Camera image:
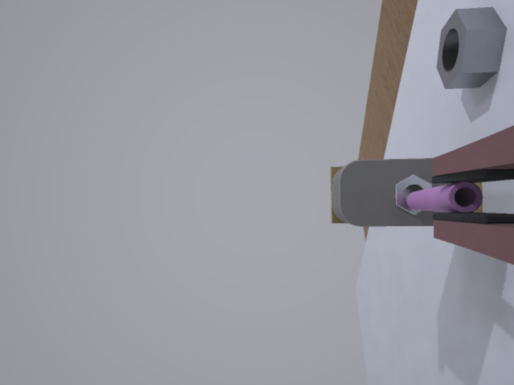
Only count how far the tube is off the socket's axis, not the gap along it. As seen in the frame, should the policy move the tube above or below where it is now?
Above
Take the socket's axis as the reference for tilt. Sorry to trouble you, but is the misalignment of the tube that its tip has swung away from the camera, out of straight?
Yes
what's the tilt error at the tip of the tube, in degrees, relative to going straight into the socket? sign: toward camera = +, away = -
-8°
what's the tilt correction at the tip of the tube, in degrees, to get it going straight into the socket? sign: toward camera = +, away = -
+8°
